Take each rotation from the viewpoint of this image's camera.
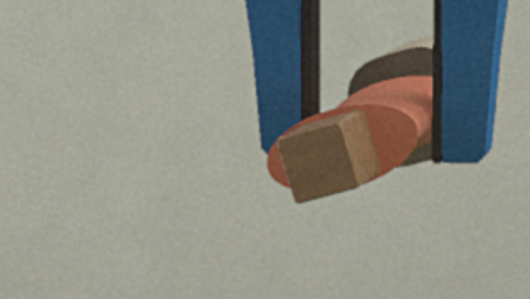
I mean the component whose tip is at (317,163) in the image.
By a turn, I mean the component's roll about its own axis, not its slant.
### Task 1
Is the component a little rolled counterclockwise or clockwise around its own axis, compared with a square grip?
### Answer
counterclockwise
